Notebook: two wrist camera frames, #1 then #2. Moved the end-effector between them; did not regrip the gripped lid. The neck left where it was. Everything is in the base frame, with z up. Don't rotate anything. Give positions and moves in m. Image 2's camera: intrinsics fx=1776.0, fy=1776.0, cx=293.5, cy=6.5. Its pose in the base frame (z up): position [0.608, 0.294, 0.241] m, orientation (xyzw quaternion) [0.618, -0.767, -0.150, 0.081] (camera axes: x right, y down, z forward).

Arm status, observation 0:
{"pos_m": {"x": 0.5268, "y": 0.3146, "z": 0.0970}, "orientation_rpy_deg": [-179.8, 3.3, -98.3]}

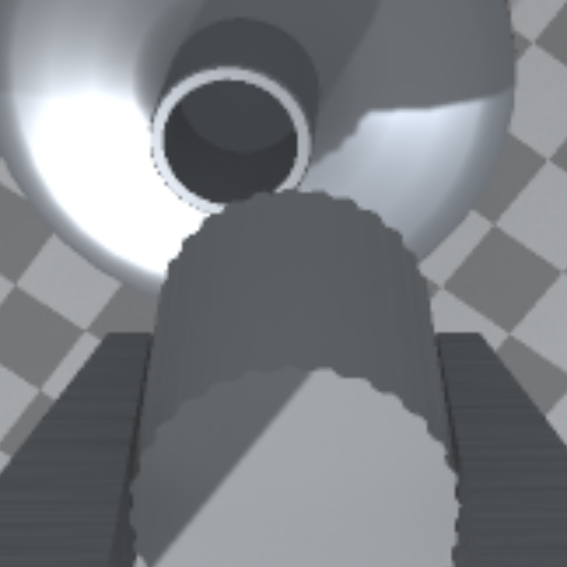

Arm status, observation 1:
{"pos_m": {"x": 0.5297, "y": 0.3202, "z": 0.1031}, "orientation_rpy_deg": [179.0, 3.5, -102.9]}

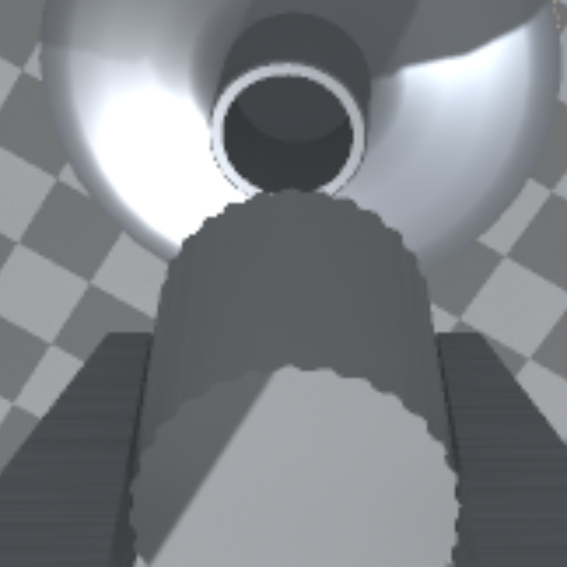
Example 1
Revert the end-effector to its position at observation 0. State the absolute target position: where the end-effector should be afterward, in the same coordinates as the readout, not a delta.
{"x": 0.5268, "y": 0.3146, "z": 0.0970}

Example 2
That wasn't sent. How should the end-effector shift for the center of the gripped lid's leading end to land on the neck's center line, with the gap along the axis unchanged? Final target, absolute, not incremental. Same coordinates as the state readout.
{"x": 0.5336, "y": 0.3222, "z": 0.1031}

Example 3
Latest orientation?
[179.0, 3.5, -102.9]
